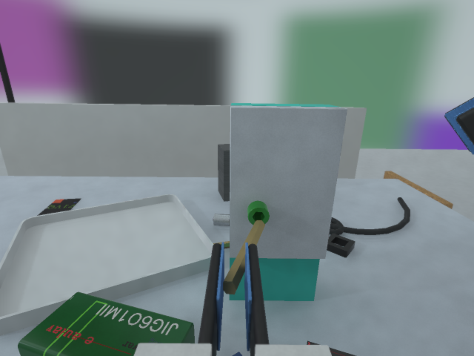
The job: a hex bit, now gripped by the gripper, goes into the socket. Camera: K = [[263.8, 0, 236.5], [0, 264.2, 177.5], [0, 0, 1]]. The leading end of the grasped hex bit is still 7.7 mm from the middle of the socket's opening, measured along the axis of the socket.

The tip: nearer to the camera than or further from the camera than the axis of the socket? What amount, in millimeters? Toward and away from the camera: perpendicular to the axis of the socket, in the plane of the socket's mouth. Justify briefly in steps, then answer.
Tip at (259, 224), socket at (258, 216)
Gap along the axis ≈ 7.7 mm
Pushed straight in, it lands at (258, 218)
Its miss has a component of 1.8 px further from the camera
Scale that way ≈ 1.43 px/mm
Offset = 1.8 / 1.43 = 1.3 mm
Final answer: further, 1.3 mm
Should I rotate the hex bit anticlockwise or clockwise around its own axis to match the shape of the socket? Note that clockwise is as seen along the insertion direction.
clockwise
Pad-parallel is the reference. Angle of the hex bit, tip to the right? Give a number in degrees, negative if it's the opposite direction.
17
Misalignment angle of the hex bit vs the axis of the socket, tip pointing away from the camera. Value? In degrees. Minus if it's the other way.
5
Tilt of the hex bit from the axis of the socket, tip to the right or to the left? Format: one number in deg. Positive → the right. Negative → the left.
17
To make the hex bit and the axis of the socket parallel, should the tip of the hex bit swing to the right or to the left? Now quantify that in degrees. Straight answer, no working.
left, 17 degrees
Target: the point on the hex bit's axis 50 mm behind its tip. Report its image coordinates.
(233, 277)
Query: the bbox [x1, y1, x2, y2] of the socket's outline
[252, 211, 264, 221]
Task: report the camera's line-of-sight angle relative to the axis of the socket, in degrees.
28 degrees
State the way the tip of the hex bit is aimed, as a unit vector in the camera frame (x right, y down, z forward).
[0.30, -0.29, 0.91]
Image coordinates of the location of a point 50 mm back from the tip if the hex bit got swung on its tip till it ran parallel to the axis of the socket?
(269, 284)
